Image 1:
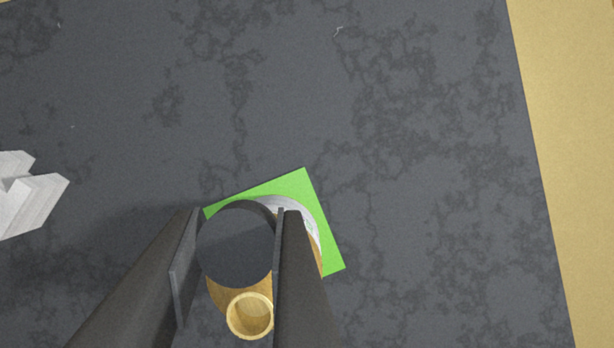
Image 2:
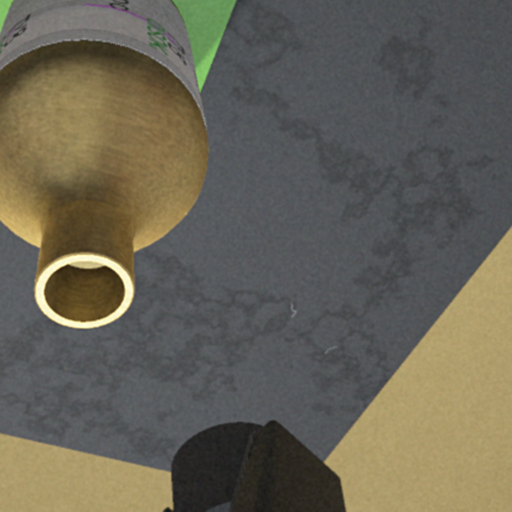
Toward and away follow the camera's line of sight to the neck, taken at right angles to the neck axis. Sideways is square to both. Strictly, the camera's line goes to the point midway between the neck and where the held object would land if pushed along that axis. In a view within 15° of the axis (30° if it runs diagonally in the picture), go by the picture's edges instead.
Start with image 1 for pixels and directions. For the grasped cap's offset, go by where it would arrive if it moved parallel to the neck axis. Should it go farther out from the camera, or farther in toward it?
Farther out from the camera, 33.2 mm.
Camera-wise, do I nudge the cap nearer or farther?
farther
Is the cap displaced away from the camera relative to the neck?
No
